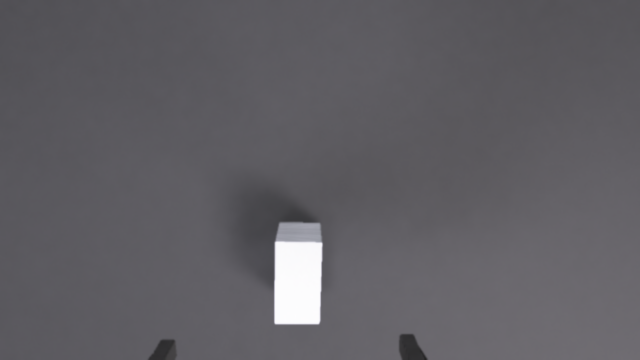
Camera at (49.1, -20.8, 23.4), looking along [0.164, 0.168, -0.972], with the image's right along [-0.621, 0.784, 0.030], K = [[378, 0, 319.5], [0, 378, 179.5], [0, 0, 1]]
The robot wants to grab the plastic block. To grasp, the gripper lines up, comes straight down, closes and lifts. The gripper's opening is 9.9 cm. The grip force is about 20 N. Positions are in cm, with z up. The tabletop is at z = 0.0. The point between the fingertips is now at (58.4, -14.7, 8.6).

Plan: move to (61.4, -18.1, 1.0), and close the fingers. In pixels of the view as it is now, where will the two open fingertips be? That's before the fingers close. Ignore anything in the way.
(145, 272) and (301, 269)

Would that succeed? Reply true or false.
false

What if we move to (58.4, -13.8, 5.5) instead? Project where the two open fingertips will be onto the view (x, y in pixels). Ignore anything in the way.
(210, 316) and (397, 312)

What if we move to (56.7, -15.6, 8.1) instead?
(183, 303) and (404, 299)

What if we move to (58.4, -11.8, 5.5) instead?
(241, 337) and (425, 332)

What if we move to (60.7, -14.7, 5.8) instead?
(170, 342) and (358, 337)

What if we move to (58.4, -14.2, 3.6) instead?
(213, 293) and (384, 289)

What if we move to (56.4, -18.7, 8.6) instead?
(120, 265) and (357, 261)

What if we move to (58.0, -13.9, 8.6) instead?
(195, 350) and (417, 345)
